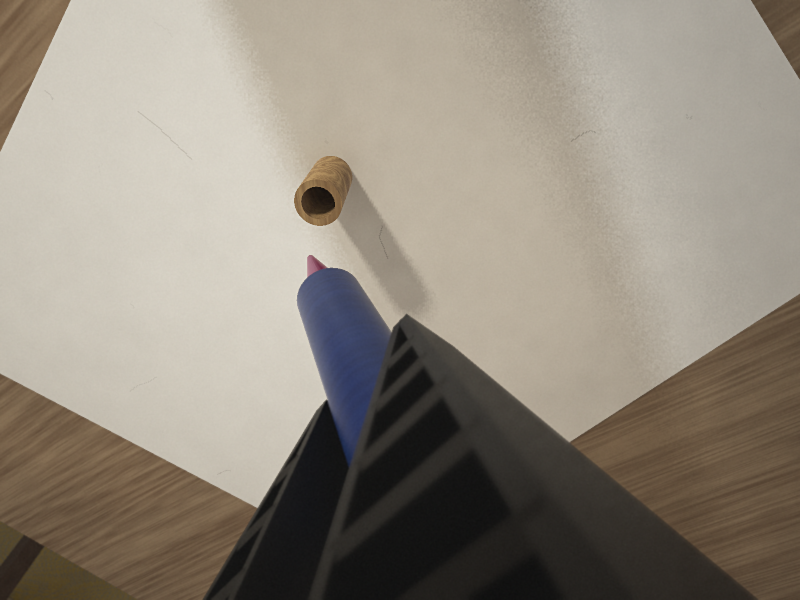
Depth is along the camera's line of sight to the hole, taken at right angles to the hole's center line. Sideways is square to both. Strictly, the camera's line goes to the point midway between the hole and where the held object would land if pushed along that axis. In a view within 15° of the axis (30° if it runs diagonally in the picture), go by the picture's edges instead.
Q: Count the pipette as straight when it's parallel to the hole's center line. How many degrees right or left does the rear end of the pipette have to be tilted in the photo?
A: 15° left.

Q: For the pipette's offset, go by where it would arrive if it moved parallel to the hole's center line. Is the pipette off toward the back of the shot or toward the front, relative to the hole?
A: Toward the back

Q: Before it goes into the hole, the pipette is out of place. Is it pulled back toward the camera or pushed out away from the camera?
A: Pushed out

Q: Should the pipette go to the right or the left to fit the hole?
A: It should go to the left.

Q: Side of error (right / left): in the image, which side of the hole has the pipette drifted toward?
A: Right

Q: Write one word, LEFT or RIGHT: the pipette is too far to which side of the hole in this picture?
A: RIGHT

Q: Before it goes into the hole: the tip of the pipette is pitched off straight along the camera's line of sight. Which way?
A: Away from the lens

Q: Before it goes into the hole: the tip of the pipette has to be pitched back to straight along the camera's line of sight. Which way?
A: Toward the lens
